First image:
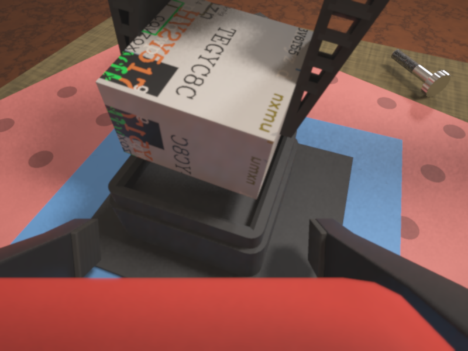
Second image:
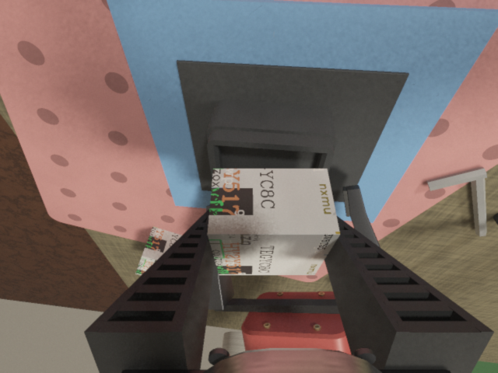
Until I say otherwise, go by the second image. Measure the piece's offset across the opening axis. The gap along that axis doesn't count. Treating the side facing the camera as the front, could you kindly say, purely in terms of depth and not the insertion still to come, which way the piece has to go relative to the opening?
Toward the back
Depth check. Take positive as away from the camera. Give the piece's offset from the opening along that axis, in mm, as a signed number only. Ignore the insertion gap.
-5.1
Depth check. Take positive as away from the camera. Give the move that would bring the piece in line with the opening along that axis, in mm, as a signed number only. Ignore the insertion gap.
+5.1
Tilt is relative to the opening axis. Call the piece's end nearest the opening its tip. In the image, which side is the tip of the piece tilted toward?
Left
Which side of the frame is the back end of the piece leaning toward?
Right
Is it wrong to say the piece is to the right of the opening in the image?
No
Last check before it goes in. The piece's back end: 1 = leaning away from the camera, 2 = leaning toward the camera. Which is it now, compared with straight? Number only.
1
